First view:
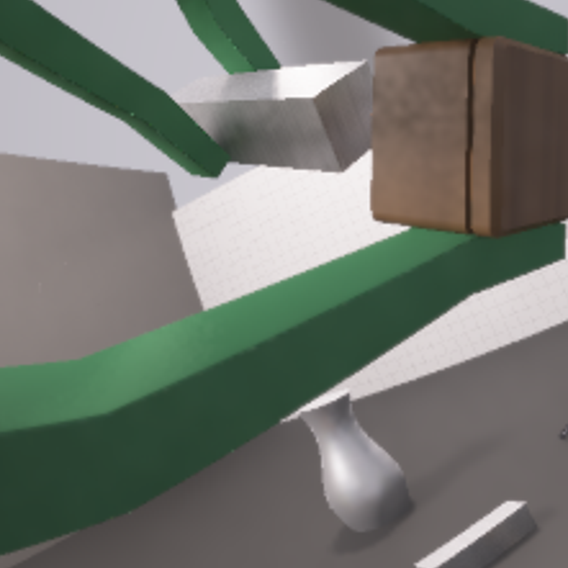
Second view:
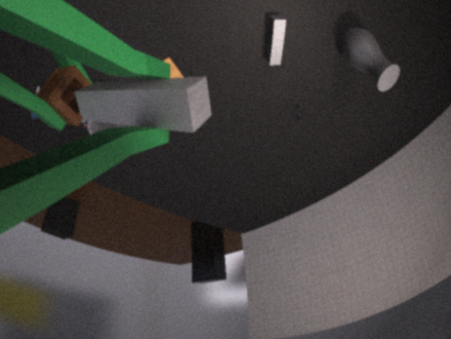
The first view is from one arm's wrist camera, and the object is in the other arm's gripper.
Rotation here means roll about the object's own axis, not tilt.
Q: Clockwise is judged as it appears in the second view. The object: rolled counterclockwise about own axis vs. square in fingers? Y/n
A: yes
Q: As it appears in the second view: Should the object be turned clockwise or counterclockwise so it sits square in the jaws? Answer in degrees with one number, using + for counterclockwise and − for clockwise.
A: -21
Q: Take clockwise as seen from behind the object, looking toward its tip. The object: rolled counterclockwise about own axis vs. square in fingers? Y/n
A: yes
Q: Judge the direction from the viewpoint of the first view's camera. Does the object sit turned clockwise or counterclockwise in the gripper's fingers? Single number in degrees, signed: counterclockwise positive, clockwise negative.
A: -21
